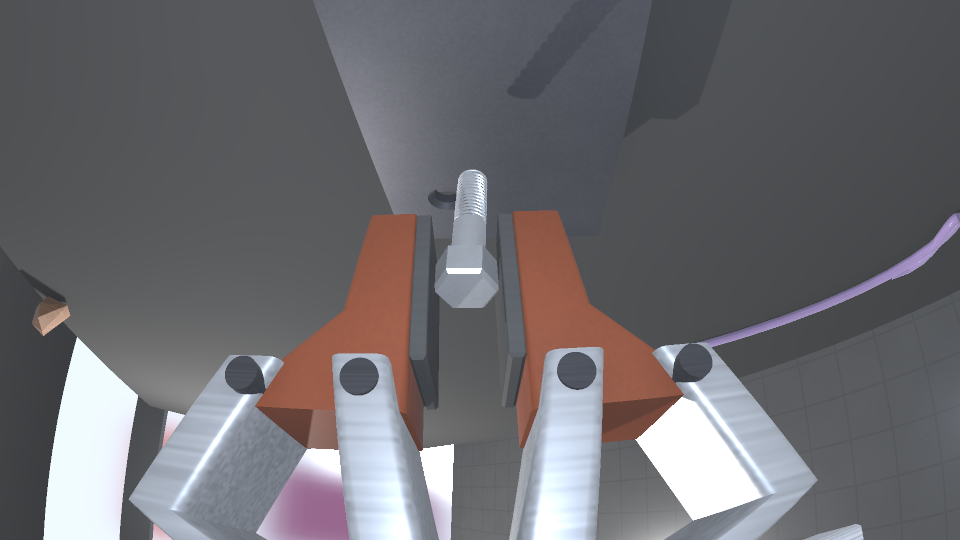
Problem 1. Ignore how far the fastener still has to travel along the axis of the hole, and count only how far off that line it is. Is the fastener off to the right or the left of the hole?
It's off to the right.
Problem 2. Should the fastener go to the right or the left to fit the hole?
It should go to the left.
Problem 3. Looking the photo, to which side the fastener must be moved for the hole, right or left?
Left
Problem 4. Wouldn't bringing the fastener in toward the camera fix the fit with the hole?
No
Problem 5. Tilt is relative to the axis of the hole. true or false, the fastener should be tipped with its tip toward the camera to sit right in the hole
true
